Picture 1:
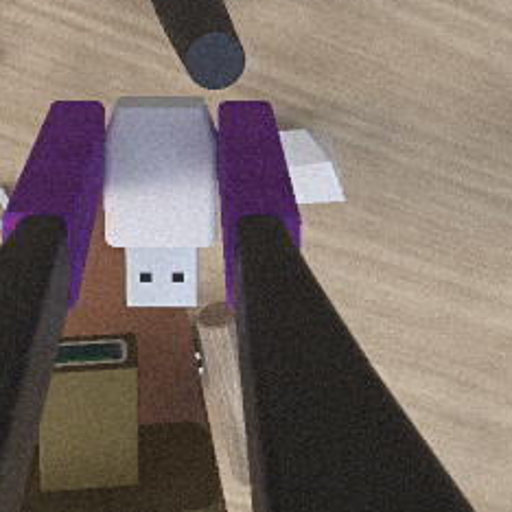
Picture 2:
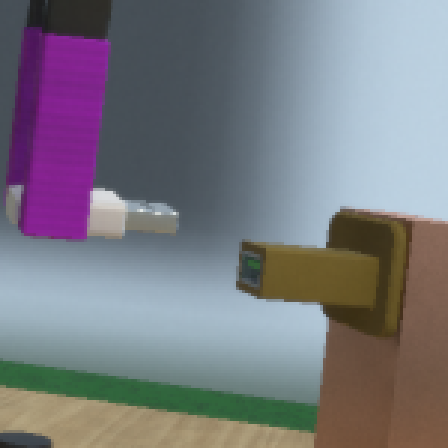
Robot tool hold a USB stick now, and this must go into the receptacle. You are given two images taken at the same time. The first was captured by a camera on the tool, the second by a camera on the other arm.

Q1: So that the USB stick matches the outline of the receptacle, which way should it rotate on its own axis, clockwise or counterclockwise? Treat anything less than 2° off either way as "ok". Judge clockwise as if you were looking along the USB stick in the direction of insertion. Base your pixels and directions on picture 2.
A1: counterclockwise
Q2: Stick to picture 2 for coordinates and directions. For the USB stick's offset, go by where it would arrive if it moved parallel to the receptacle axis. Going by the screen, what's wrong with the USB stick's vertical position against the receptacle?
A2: It's high
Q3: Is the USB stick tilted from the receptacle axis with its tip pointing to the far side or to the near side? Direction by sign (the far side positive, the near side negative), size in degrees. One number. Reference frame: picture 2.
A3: 0
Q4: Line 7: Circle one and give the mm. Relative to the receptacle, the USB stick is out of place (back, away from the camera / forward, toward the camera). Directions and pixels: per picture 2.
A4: Back, away from the camera, 12.4 mm
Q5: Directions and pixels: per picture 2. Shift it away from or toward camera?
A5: Toward
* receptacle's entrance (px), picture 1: (87, 352)
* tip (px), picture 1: (162, 300)
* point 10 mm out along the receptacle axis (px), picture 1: (86, 304)
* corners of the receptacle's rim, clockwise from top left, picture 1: (52, 346), (121, 342), (123, 359), (51, 363)
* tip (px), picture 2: (171, 218)
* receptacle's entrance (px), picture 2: (250, 268)
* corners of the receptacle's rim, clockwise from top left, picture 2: (243, 253), (261, 259), (258, 284), (240, 277)
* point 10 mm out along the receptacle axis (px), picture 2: (205, 264)
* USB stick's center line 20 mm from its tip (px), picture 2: (82, 210)
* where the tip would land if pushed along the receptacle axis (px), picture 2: (237, 225)
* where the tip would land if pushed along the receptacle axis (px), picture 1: (162, 376)
